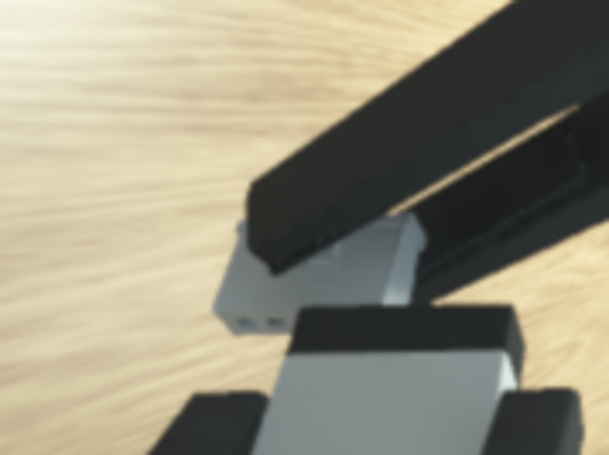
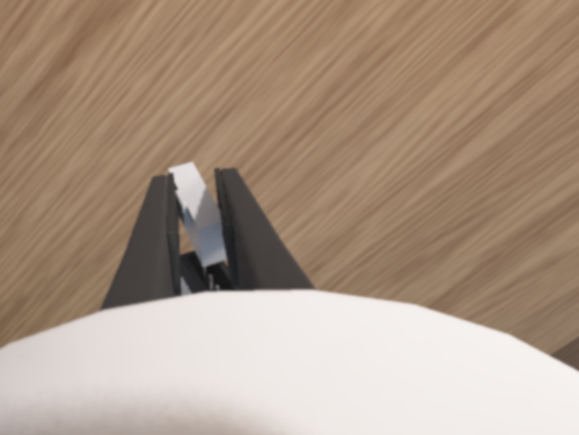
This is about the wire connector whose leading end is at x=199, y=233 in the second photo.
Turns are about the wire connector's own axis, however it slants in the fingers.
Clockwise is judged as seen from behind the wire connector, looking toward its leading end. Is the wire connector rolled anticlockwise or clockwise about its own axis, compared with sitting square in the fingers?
Anticlockwise
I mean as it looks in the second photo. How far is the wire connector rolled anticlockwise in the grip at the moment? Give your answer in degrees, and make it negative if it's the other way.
15
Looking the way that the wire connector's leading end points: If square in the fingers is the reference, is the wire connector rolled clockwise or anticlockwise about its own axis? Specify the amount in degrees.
Anticlockwise, 15°
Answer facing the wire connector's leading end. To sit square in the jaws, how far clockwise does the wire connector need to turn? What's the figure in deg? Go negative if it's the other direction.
-15
